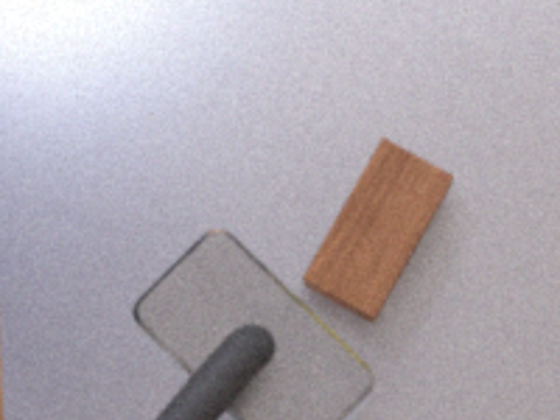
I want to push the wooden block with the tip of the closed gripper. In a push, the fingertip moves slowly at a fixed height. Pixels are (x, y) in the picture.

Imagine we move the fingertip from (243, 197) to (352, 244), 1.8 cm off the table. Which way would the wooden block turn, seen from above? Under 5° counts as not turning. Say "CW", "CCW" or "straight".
CCW
